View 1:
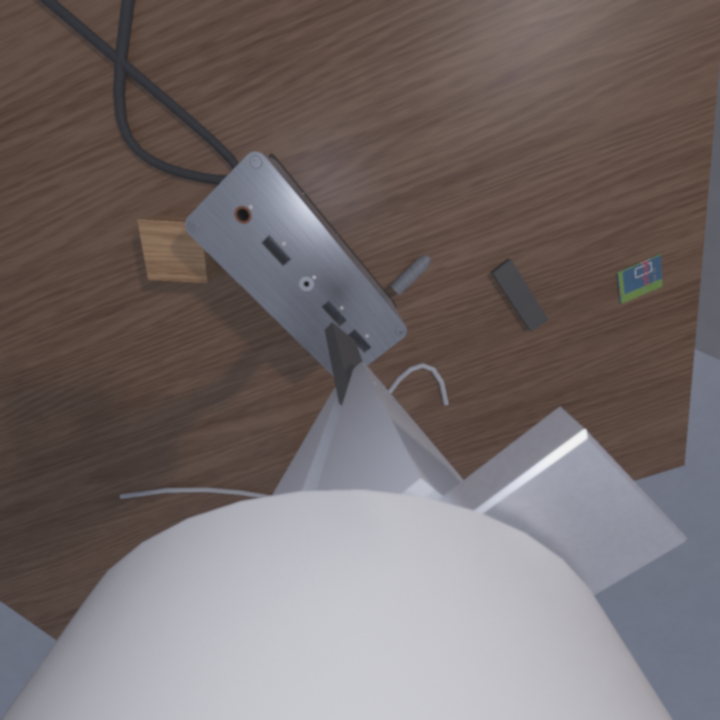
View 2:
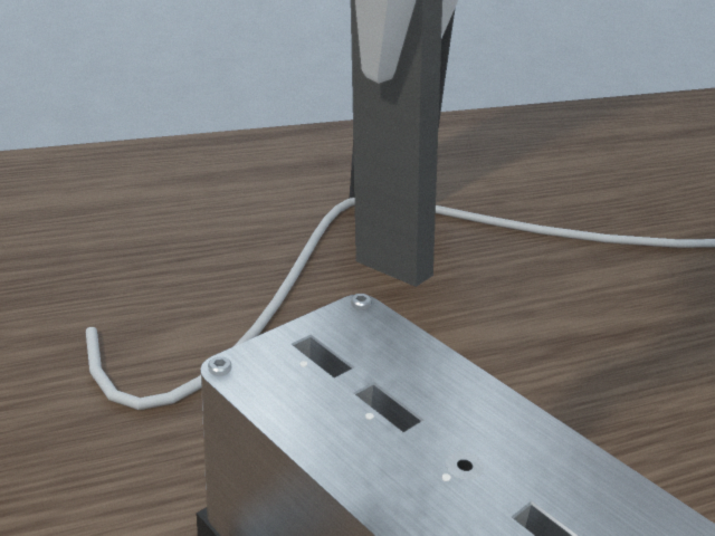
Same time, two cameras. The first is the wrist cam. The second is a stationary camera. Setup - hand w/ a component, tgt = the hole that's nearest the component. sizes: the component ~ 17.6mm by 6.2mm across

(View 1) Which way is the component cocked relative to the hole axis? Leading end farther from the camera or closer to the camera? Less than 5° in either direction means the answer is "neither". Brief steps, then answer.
If it were straight, the component would be seen about 22° from end-on
It's seen about 25° from end-on
Its tail end leans 25 - 22 = 3° farther from the camera, so its leading end points closer to the camera
Final answer: neither
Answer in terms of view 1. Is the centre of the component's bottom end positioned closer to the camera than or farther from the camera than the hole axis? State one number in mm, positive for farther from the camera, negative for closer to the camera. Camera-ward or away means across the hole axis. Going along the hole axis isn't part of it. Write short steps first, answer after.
View 1: leading end at [340, 335], hole at [334, 314]
View 2: leading end at [393, 269], hole at [388, 406]
Let g be the gap along the axis, d the offset away from view 1's camera, and s the offset to the right in view 1
s ≈ 2.7 mm
In view 1 it looks 11.7 mm out along the axis: 0.32 g + 0.95 d - 0.02 s = 11.7
In view 2 it looks 30.7 mm out along the axis: 0.75 g + 0.65 d - 0.12 s = 30.7
Solving: g = 43.3 mm, d = -2.2 mm
Final answer: -2.2
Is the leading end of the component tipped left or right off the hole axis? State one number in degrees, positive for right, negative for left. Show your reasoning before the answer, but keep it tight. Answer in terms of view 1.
Leading end at [340, 335]
30 mm back along its center line: [347, 360]
If it were straight, that would be at [341, 359]
The difference has a component of 5.2 px right
At about 2.1 px/mm, that's 5.2 / 2.1 = 2.5 mm
Its tail end leans asin(2.5 / 30) = 5° that way, so its leading end points left
Final answer: -5
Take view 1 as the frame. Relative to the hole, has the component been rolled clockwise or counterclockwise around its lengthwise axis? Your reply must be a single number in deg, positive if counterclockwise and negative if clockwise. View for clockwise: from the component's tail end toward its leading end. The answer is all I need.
6
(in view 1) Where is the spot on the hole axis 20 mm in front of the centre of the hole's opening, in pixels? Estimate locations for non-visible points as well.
[334, 324]
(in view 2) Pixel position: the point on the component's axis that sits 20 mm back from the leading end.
[394, 189]
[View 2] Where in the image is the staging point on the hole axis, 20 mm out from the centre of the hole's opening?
[395, 344]
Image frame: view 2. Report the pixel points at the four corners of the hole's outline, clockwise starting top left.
[355, 393], [373, 383], [421, 419], [403, 431]
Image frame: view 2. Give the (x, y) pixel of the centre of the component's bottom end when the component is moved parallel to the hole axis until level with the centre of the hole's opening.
[378, 411]
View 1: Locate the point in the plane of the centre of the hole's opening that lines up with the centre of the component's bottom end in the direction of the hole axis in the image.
[338, 310]
